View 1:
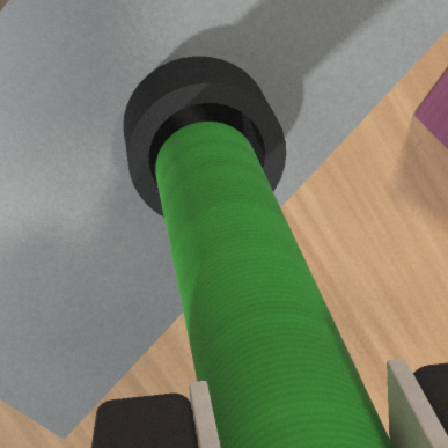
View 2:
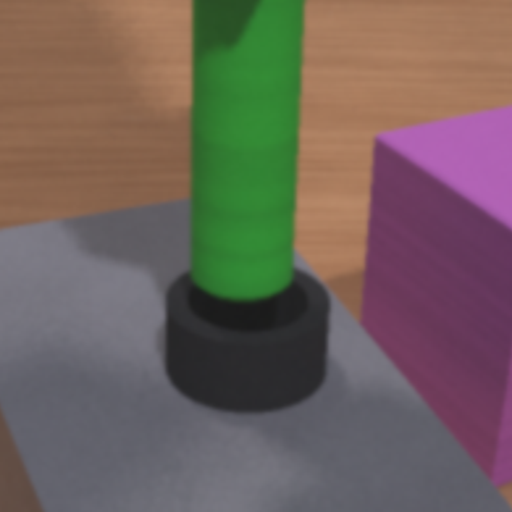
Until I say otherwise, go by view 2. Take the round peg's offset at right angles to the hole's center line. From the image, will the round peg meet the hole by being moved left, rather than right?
No
